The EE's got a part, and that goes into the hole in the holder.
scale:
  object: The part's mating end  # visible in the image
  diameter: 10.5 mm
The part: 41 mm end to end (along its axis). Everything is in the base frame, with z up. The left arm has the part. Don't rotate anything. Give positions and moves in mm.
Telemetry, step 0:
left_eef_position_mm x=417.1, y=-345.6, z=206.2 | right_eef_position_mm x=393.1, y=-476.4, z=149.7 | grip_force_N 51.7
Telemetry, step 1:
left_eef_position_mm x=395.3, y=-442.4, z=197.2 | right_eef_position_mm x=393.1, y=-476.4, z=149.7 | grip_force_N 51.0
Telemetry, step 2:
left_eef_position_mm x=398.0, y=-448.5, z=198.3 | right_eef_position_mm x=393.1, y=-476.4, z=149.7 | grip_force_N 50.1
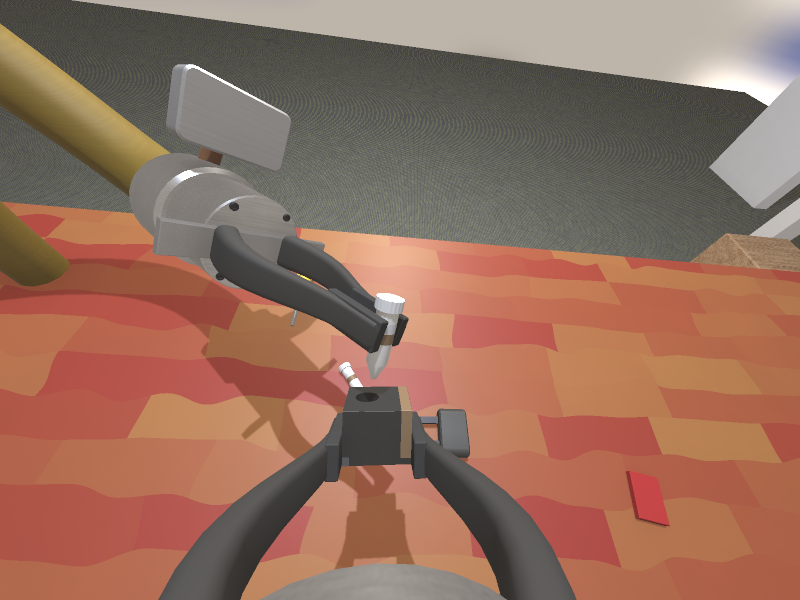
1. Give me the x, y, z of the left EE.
x=398.0, y=-448.5, z=198.3
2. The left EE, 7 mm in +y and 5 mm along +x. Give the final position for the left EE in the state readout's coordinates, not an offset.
x=403.0, y=-441.5, z=198.3
